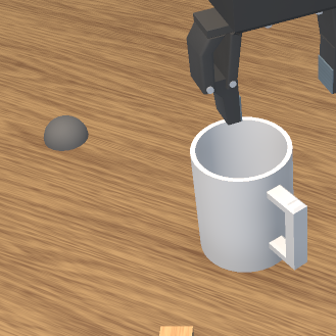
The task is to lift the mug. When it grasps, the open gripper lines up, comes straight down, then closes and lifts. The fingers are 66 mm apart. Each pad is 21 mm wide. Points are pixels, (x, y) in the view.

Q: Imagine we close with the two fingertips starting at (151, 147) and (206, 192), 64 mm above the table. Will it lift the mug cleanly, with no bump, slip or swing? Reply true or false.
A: false
